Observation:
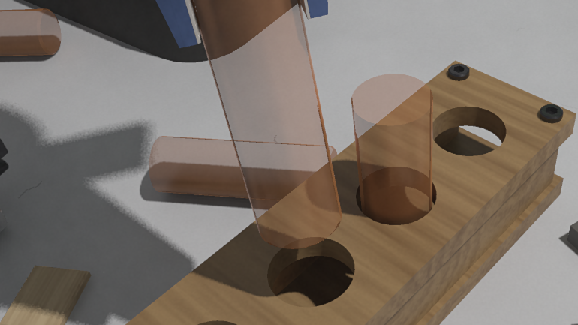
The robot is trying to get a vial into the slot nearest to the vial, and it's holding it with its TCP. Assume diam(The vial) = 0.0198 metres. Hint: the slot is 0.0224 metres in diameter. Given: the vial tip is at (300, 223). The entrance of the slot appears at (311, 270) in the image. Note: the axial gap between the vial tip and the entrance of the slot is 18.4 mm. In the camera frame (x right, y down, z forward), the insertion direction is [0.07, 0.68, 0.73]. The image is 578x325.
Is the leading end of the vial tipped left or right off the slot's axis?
Right

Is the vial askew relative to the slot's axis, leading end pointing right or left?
Right

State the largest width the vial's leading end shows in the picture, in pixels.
76 px

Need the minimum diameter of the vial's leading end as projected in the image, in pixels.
47 px

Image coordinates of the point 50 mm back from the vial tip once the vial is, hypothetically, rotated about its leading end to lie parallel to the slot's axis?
(266, 44)

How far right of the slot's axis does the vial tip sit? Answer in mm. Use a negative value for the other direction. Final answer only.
-0.3

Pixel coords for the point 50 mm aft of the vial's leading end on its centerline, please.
(252, 25)

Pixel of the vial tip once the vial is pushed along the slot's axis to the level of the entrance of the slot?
(310, 271)

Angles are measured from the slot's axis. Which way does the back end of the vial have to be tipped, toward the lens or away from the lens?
Toward the lens

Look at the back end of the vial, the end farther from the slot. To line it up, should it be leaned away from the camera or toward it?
Toward it

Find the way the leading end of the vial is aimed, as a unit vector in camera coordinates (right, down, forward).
[0.13, 0.78, 0.61]
